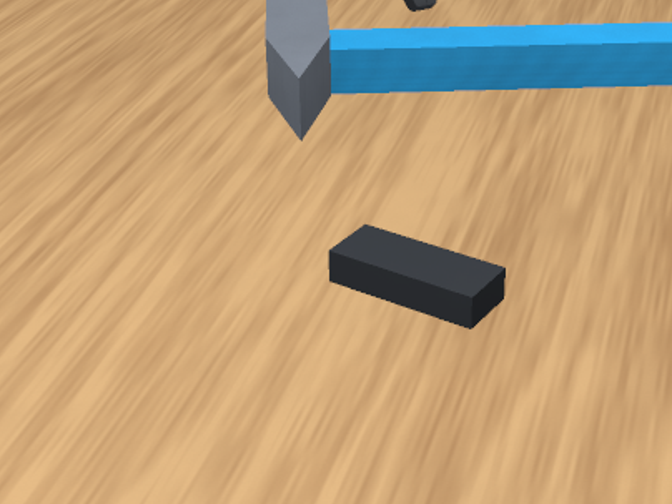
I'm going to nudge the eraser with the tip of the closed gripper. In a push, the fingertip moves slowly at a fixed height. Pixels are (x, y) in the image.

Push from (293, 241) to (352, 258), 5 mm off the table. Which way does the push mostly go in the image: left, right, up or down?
right

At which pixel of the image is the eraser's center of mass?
(416, 274)

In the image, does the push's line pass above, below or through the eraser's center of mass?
Through it

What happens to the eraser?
It slides along with almost no turn.
